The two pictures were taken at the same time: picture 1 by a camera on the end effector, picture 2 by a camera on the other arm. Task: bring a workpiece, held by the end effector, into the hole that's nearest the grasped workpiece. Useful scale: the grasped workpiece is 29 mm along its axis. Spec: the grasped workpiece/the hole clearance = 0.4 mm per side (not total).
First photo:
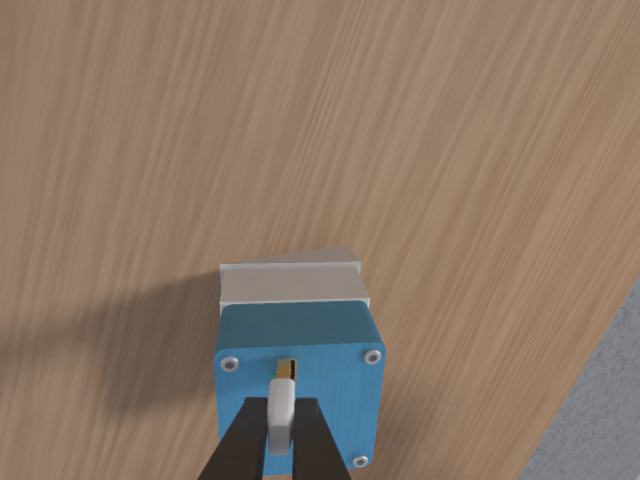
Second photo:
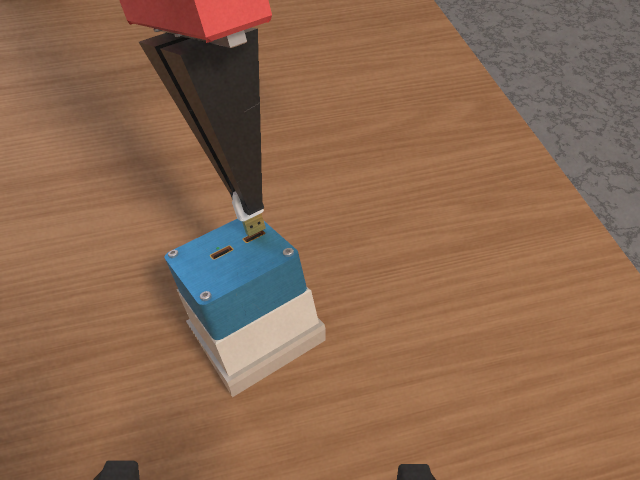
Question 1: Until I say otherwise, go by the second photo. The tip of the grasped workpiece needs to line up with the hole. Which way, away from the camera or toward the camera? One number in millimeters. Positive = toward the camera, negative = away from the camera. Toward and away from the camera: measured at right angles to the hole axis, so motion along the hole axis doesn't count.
2.1
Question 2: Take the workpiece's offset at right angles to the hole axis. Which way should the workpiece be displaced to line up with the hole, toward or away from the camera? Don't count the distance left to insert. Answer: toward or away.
toward
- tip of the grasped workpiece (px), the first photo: (283, 371)
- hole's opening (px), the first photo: (287, 374)
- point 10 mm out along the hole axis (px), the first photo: (289, 395)
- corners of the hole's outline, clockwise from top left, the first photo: (280, 360), (295, 359), (294, 387), (280, 388)
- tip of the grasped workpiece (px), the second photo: (256, 231)
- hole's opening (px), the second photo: (254, 236)
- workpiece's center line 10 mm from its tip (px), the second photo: (251, 217)
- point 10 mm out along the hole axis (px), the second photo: (250, 223)
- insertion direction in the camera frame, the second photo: [0.16, 0.78, 0.61]
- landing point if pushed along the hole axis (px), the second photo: (256, 233)
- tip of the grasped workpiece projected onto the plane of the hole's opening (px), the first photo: (283, 368)
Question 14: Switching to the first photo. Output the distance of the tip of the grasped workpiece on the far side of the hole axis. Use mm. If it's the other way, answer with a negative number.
-2.7
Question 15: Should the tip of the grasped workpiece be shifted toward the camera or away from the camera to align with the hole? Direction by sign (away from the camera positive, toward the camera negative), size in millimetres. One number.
2.7
